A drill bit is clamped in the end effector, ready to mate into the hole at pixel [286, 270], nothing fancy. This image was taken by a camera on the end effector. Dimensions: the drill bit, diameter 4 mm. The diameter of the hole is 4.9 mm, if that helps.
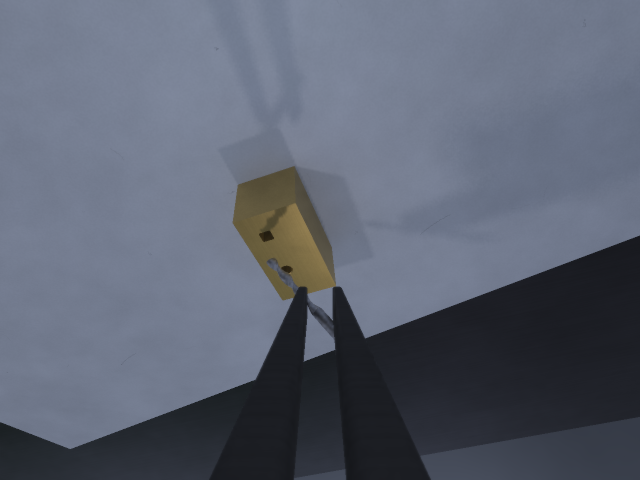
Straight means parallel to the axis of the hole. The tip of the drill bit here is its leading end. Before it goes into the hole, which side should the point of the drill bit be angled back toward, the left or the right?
It should be angled back toward the right.
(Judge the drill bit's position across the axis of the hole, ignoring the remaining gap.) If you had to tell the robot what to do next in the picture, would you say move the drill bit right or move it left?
I'd say move it right.
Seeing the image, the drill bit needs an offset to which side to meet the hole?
The right
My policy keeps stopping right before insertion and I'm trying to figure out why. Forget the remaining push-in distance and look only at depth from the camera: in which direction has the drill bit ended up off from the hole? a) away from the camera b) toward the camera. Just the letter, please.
b
